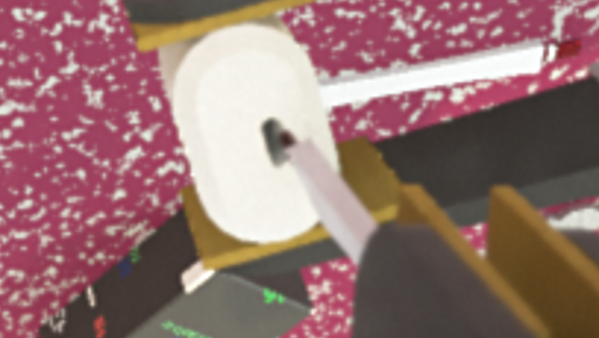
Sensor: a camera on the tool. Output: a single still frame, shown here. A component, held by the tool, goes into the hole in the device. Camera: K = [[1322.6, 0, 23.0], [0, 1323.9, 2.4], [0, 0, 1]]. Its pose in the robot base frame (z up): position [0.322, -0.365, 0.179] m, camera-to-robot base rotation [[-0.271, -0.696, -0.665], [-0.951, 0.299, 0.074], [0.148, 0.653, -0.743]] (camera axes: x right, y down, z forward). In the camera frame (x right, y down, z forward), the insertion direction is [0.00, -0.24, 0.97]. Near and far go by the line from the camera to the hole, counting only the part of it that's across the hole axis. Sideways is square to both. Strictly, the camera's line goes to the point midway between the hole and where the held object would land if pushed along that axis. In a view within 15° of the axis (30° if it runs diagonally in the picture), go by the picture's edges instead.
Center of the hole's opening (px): (275, 142)
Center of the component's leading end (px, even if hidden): (291, 148)
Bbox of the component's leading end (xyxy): [279, 130, 302, 166]
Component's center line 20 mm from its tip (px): (351, 225)
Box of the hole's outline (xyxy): [261, 118, 289, 166]
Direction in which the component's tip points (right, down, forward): [-0.04, -0.20, 0.98]
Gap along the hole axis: 1 mm
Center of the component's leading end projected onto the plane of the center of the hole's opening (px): (290, 146)
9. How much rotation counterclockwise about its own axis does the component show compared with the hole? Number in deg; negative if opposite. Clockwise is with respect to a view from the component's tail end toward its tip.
9
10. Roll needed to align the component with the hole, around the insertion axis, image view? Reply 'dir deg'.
cw 9
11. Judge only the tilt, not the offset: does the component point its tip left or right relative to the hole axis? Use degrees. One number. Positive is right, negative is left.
-3
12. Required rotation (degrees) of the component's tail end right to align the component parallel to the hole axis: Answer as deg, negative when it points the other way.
-3
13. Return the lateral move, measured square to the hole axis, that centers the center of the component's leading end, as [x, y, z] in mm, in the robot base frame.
[0.7, 1.2, -0.4]
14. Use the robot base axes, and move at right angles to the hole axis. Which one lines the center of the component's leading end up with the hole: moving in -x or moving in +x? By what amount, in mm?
+x, 1 mm
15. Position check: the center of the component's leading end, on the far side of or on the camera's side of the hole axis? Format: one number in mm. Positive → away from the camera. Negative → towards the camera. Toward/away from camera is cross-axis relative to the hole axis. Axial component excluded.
1
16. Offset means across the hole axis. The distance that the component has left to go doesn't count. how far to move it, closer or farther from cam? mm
closer, 1 mm
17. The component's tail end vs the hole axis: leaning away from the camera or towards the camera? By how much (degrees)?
Towards, 1 degree
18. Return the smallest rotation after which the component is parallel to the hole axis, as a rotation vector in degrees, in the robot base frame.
[-3, -2, 1]
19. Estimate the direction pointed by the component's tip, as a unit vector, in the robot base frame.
[-0.50, 0.05, -0.86]
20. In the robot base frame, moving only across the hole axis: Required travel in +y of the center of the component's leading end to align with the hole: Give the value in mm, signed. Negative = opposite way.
1
